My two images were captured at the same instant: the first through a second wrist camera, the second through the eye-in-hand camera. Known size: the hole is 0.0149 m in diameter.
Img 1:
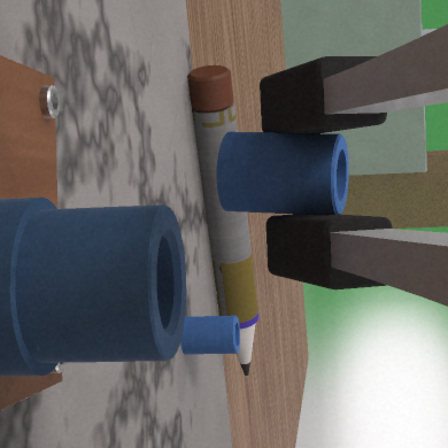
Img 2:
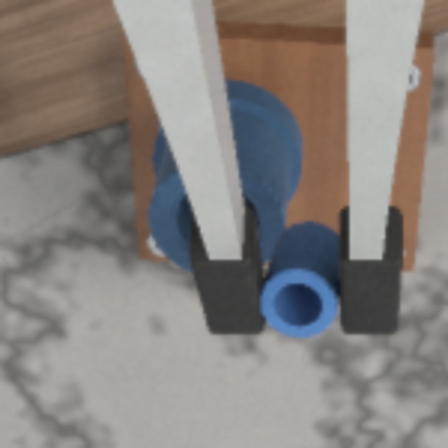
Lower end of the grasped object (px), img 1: [229, 171]
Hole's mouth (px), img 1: [169, 282]
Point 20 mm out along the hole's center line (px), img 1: [296, 278]
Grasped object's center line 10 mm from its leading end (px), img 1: [291, 173]
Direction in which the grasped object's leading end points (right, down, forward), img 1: [-0.96, -0.03, 0.29]
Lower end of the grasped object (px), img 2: [310, 254]
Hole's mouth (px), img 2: [216, 223]
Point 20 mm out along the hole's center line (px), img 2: [205, 290]
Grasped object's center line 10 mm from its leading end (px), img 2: [303, 281]
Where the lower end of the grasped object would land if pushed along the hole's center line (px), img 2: [312, 221]
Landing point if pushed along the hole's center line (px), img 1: [164, 174]
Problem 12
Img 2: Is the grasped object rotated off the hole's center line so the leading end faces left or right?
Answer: Right
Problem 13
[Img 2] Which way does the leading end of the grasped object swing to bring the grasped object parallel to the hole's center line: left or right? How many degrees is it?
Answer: Left, 5 deg
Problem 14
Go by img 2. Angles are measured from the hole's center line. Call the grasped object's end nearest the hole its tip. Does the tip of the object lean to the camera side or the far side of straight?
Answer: It leans to the far side, by 7°.
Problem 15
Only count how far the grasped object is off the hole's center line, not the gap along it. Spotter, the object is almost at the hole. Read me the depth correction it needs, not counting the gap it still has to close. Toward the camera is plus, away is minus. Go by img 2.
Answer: -2.9 mm
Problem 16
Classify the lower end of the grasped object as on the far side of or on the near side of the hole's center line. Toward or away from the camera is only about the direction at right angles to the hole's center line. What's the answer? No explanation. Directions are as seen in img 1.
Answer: Near side
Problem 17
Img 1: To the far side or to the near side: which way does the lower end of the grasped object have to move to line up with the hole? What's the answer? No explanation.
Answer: Far side
